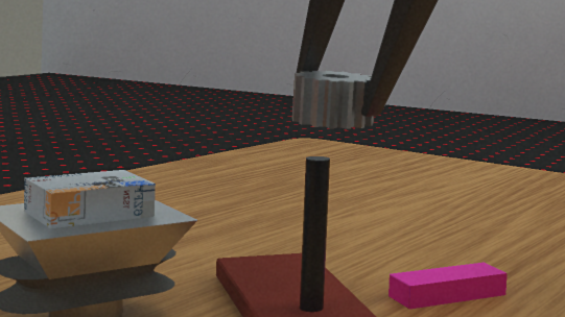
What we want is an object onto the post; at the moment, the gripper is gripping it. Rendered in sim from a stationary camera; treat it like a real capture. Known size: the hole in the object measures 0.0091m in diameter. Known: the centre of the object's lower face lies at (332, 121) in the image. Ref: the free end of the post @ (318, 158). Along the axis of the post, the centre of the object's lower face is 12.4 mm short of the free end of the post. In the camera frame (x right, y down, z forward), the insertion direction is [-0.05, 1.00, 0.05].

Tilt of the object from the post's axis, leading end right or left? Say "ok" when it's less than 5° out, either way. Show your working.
Leading end at (332, 121)
10 mm back along its center line: (334, 91)
If it were straight, that would be at (334, 91)
The difference has a component of 0.6 px right
At about 3.03 px/mm, that's 0.6 / 3.03 = 0.2 mm
Its tail end leans asin(0.2 / 10) = 1° that way, so its leading end points left
So: ok
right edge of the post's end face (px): (330, 158)
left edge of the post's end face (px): (305, 157)
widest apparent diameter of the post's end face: 24 px
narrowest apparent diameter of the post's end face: 4 px
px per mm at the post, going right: 3.0
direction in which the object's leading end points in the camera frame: [-0.07, 0.99, 0.09]
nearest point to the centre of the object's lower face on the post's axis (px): (319, 121)
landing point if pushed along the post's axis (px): (331, 158)
